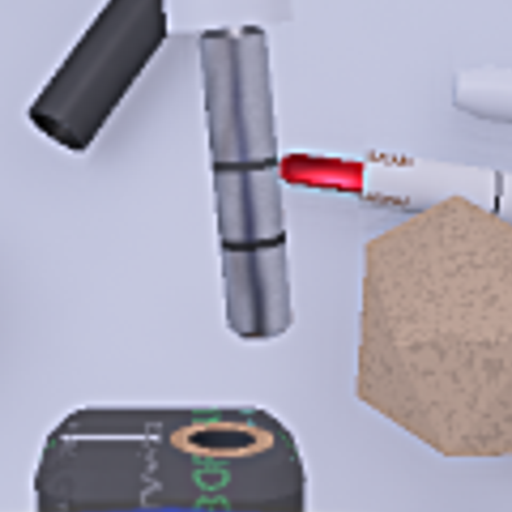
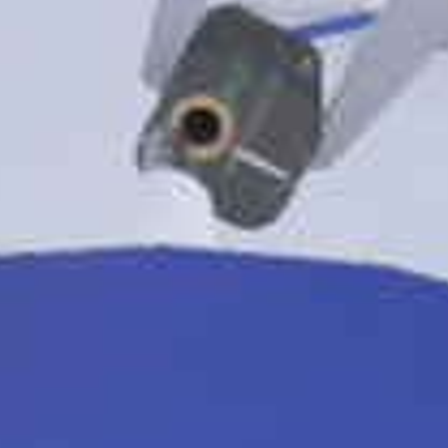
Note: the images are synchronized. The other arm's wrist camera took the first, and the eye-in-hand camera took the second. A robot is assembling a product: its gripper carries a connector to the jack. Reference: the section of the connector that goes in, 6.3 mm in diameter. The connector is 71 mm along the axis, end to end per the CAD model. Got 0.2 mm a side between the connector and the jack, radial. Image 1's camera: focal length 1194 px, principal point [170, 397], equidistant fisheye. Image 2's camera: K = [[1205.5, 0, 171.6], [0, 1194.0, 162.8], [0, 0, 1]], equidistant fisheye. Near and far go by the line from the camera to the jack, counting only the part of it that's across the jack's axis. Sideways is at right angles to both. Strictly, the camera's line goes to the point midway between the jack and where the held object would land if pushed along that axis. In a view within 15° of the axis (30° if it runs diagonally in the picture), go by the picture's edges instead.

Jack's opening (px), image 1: [222, 439]
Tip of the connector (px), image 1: [260, 332]
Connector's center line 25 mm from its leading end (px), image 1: [236, 78]
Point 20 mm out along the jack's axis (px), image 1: [224, 238]
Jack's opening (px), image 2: [201, 127]
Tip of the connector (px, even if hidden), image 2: [166, 145]
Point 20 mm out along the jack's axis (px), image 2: [187, 165]
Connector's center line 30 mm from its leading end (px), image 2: [164, 214]
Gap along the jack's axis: 10.4 mm
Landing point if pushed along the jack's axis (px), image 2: [174, 126]
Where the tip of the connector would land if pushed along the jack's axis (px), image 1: [258, 433]
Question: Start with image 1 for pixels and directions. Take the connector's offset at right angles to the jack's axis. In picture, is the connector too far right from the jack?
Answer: Yes
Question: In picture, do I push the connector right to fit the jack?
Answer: No
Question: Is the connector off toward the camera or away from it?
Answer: away
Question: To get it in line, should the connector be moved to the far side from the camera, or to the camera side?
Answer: To the camera side, 2.1 mm.
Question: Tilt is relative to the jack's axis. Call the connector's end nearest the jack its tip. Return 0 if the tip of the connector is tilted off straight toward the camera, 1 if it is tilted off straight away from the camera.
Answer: 1
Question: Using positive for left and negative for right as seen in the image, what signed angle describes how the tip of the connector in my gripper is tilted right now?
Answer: -6°
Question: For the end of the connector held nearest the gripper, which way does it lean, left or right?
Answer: left
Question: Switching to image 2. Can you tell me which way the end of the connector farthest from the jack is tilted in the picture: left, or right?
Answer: Right
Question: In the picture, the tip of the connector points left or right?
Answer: left
